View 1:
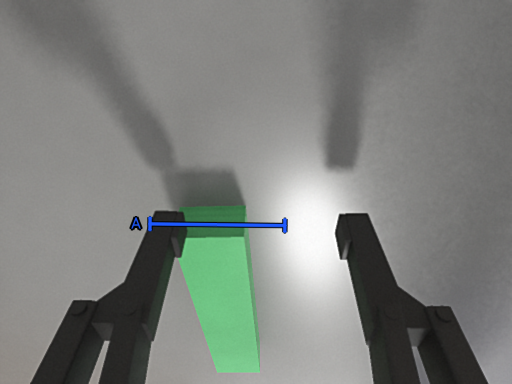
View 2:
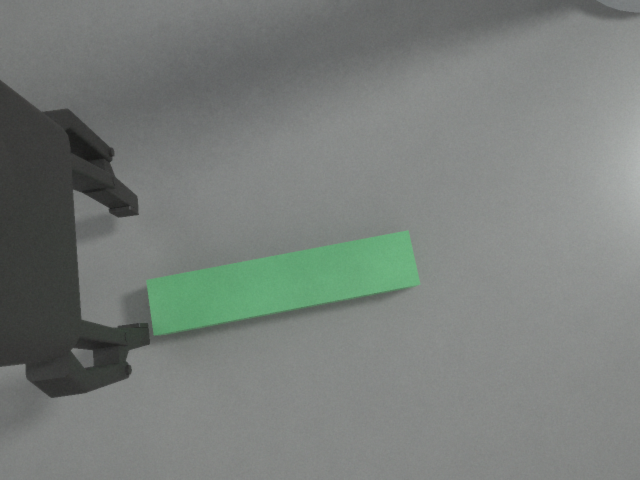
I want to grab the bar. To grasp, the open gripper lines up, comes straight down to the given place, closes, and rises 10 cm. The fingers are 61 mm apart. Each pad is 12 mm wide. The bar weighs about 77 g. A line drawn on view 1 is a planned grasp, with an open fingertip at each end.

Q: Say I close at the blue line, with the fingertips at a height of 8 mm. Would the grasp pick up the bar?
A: Yes.
